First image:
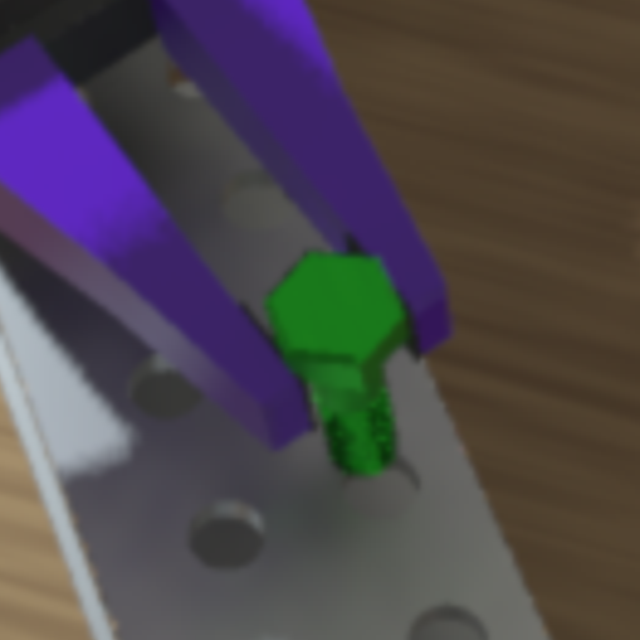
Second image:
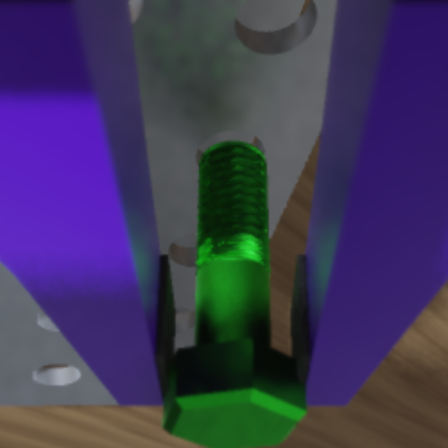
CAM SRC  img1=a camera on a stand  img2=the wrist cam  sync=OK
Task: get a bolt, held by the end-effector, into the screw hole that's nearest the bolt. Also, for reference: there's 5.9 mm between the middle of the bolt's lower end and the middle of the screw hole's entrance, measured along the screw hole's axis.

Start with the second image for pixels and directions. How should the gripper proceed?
Tilt the bolt's tail end 7° to the right, pivoting on its tip. Move the bolt 4.7 mm further from the camera. Then guide it straight in.
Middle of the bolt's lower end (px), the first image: (363,446)
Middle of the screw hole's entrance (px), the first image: (380,485)
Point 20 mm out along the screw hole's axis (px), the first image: (382,423)
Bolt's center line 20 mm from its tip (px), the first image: (351,390)
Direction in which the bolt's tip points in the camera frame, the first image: [0.13, 0.57, 0.81]
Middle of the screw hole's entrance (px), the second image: (230,155)
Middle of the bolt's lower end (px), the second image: (233,162)
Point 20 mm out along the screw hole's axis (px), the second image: (244,244)
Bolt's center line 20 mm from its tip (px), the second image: (233,258)
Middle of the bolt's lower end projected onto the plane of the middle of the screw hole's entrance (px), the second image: (228,137)
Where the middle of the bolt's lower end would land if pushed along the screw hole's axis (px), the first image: (363,464)

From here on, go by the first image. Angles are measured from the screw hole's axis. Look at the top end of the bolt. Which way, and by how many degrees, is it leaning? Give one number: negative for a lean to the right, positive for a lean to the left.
+6°
